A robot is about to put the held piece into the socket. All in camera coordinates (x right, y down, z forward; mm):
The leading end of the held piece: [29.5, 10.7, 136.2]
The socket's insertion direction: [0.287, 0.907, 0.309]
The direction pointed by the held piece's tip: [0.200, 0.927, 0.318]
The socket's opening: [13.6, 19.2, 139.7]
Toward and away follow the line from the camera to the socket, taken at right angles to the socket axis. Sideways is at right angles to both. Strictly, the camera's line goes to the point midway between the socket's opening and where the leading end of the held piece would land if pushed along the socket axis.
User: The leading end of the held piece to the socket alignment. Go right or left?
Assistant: Left
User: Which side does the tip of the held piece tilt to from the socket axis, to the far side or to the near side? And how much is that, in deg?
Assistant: 0°
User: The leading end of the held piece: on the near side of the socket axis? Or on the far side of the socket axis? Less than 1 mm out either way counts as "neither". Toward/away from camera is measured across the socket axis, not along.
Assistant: neither
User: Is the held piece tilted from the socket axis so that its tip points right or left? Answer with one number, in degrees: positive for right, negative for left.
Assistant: -5
